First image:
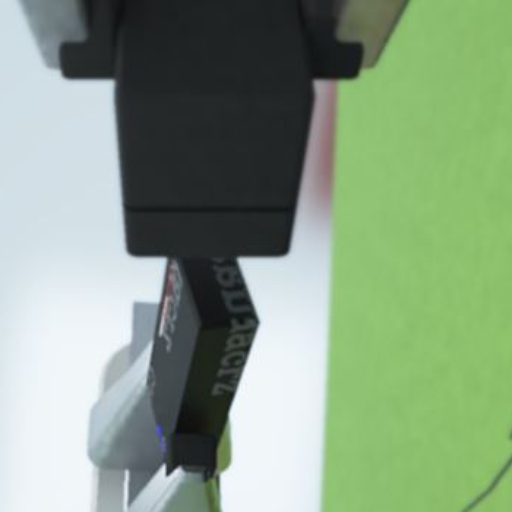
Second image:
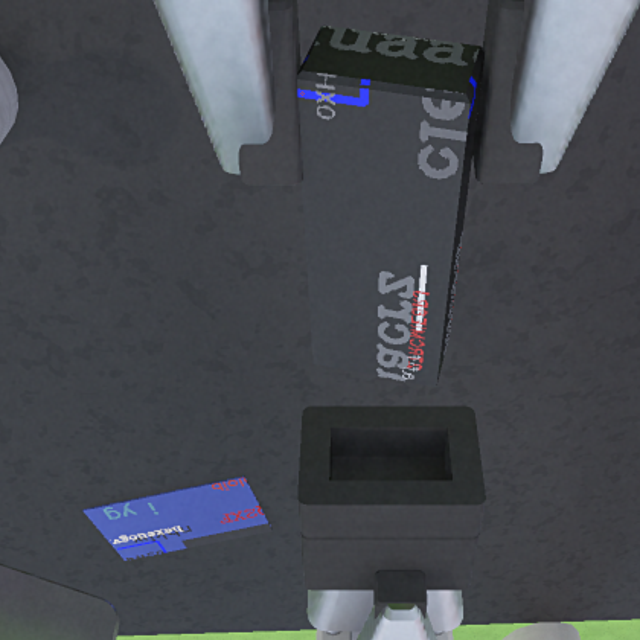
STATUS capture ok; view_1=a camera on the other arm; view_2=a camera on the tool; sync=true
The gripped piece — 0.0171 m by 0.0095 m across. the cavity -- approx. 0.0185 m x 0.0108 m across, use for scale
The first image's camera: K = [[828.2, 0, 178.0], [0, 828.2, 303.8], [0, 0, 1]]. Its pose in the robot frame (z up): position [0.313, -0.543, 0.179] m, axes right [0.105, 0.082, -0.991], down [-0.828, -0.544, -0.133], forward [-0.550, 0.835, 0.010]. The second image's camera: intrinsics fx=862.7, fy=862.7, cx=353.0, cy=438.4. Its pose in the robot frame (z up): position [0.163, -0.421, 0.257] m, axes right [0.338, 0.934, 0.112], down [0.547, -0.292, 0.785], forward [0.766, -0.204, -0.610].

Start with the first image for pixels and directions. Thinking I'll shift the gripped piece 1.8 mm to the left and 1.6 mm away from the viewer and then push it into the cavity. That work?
No. Swing the gripped piece's back end 7° to the right, pivoting on its tip. Twist it 14° anticlockwise, as seen from its back end. Then make that move, and guide it straight in.

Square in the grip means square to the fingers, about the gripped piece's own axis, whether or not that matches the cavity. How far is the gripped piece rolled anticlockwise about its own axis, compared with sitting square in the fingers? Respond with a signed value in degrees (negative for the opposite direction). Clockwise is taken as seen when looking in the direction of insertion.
-14

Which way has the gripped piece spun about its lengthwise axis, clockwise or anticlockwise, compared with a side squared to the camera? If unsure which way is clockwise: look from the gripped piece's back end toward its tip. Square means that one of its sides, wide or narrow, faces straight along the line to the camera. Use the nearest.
clockwise

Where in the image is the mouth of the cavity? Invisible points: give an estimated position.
(205, 175)

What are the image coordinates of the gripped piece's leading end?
(214, 277)

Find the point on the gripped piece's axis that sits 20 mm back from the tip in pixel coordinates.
(196, 352)

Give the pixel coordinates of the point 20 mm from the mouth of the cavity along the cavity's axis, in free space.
(202, 272)

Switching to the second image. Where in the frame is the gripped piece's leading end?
(382, 352)

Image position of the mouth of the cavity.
(390, 453)

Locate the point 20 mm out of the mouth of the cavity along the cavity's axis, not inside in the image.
(394, 357)

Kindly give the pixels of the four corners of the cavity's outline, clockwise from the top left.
(330, 427), (447, 427), (452, 480), (329, 480)

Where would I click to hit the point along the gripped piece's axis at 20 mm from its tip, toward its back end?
(385, 242)

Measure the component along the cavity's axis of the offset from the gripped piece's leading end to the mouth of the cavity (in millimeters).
19.2

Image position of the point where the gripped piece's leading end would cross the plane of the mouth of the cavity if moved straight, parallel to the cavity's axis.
(378, 444)

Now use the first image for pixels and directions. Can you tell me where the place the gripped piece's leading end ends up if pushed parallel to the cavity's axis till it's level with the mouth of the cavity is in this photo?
(219, 185)

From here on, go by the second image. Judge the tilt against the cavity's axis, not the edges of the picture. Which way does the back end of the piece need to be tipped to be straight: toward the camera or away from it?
The back end needs to be tipped away from the camera.

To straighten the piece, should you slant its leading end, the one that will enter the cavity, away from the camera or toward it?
toward
